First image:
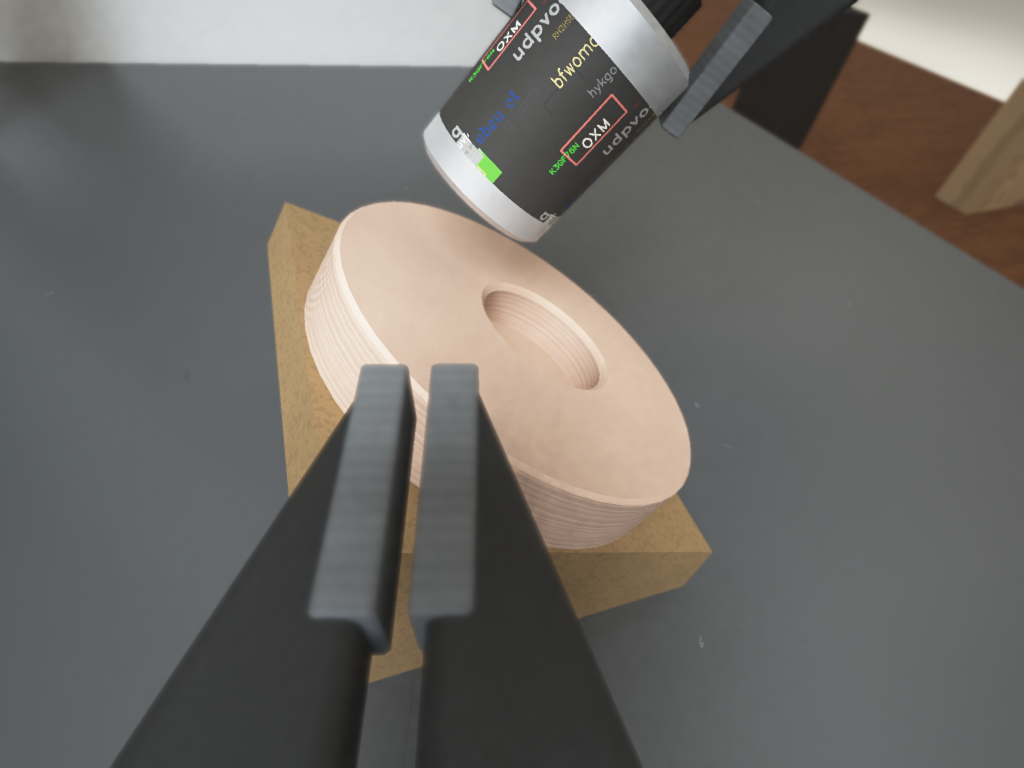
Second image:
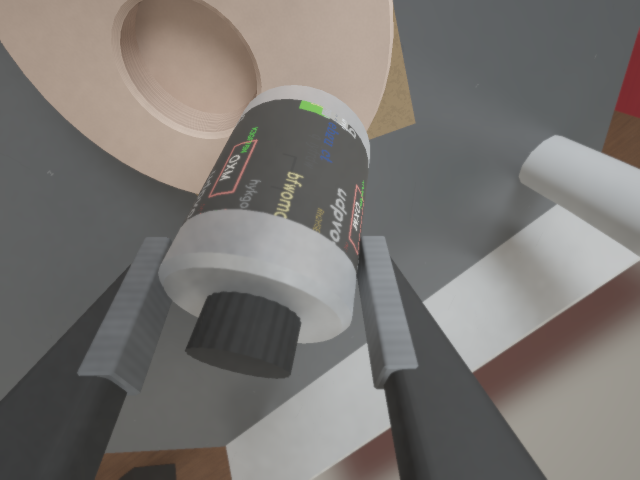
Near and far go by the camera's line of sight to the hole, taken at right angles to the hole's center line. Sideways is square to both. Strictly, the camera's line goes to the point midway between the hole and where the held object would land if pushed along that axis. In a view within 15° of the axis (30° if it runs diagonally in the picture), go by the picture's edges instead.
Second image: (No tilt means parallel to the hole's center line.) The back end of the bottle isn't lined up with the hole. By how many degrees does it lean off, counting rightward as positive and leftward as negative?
-8°
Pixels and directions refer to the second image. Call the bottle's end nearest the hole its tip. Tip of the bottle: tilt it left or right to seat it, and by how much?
Left by 8°
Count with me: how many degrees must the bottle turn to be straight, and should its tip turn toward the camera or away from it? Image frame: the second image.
4 degrees, away from the camera.
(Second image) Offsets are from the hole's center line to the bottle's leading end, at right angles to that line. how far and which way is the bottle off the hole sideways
44.1 mm right
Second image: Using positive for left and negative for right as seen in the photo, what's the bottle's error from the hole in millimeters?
-44.1 mm
